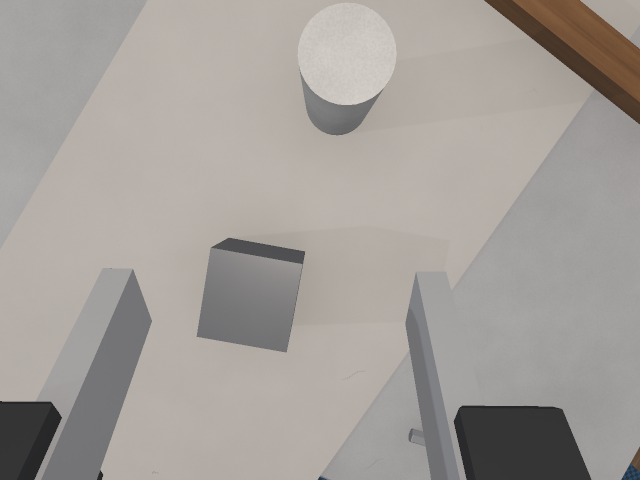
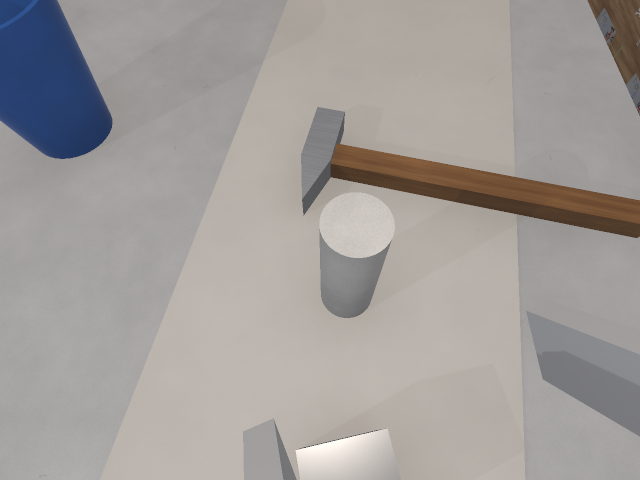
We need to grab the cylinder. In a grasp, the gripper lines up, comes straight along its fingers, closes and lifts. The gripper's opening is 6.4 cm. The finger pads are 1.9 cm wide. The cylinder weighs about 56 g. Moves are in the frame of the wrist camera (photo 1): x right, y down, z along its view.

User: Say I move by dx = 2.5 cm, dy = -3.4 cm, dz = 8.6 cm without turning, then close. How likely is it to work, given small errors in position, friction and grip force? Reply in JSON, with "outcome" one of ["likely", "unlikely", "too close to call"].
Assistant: {"outcome": "unlikely"}

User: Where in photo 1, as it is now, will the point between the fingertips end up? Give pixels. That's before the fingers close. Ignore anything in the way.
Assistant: (355, 189)

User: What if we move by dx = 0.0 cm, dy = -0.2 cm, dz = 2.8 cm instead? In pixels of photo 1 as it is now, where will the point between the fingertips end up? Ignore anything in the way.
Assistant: (285, 274)

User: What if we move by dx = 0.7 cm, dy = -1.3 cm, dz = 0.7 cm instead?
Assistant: (306, 240)

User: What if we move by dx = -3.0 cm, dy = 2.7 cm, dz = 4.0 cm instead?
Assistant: (198, 360)

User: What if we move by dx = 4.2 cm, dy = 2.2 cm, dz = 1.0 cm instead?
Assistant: (438, 373)

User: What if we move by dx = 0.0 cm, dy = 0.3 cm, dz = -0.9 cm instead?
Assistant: (273, 310)

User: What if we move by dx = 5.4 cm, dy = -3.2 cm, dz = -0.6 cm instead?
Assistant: (510, 157)

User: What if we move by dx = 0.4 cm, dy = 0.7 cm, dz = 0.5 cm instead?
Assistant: (295, 318)

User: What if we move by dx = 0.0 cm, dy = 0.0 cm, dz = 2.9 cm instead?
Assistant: (287, 281)
